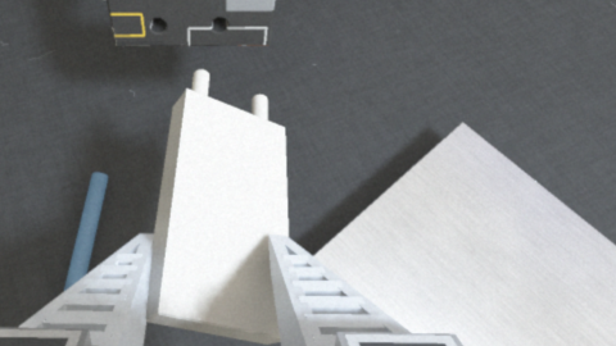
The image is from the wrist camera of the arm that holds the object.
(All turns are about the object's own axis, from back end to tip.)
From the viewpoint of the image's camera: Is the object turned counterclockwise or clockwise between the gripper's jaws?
Clockwise

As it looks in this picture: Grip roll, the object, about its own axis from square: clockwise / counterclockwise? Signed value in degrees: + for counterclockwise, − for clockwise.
-28
